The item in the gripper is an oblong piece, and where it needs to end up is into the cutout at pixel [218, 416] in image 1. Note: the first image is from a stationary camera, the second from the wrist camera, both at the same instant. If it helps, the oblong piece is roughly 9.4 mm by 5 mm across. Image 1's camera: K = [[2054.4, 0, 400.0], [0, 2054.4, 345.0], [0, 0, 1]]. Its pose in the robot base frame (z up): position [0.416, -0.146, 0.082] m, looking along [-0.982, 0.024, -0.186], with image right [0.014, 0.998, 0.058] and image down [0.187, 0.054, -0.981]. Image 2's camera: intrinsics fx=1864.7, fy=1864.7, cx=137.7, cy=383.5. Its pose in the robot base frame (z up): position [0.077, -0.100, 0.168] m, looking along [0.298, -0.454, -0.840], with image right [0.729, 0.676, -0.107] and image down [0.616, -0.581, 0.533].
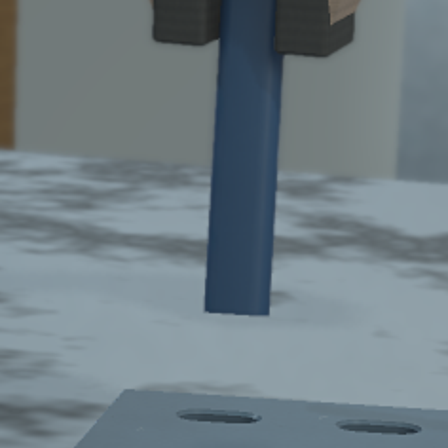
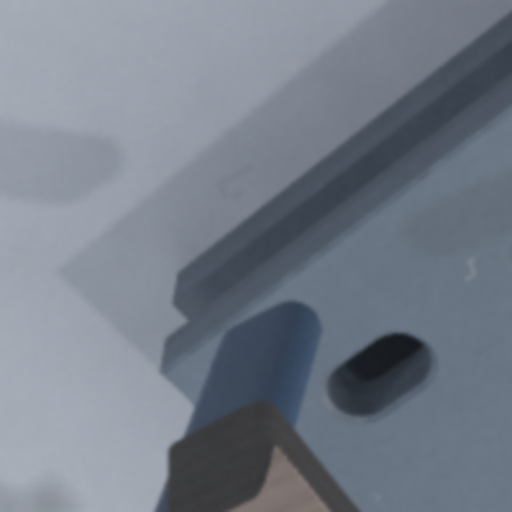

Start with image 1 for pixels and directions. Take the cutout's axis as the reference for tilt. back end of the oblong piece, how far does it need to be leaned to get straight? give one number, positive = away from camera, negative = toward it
-8°

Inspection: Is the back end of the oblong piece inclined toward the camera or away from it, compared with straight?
The back end is inclined 8° away from the camera.

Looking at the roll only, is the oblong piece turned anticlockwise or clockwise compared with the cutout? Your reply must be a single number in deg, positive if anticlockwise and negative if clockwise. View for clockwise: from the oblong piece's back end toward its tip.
-10

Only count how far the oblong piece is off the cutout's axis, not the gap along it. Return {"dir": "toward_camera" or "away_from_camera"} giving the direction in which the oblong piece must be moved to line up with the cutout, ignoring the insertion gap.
{"dir": "toward_camera"}

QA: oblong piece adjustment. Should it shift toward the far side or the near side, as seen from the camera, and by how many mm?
Near side, 14.3 mm
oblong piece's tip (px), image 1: (236, 314)
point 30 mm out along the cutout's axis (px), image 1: (228, 195)
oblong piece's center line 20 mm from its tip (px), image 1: (244, 172)
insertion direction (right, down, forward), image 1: [-0.06, 0.98, 0.19]
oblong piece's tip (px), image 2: (270, 339)
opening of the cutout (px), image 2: (378, 378)
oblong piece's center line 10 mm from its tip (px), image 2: (252, 391)
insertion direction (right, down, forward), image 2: [0.11, -0.53, 0.84]
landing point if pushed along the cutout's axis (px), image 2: (276, 273)
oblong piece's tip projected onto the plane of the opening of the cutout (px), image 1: (233, 394)

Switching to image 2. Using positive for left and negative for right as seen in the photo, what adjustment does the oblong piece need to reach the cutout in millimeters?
-9.7 mm
